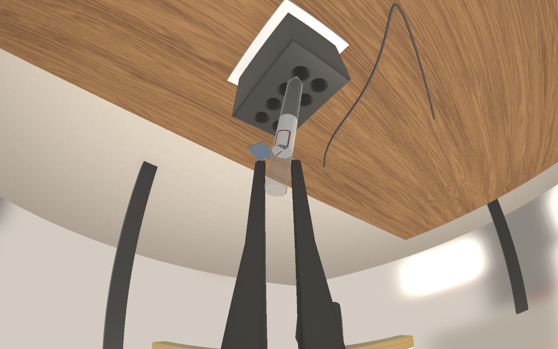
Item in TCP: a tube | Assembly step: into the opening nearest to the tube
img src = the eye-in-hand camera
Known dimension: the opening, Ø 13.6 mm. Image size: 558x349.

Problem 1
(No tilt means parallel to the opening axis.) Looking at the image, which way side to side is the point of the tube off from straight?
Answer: Right

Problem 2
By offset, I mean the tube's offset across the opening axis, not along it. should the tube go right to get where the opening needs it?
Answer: yes

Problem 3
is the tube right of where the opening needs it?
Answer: no

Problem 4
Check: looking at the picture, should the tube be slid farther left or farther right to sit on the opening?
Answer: Farther right

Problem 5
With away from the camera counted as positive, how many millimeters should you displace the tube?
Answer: -3 mm

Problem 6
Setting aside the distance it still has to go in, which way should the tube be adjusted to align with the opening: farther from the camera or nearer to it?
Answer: Nearer

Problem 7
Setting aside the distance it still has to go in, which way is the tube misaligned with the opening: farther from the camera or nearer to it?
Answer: Farther
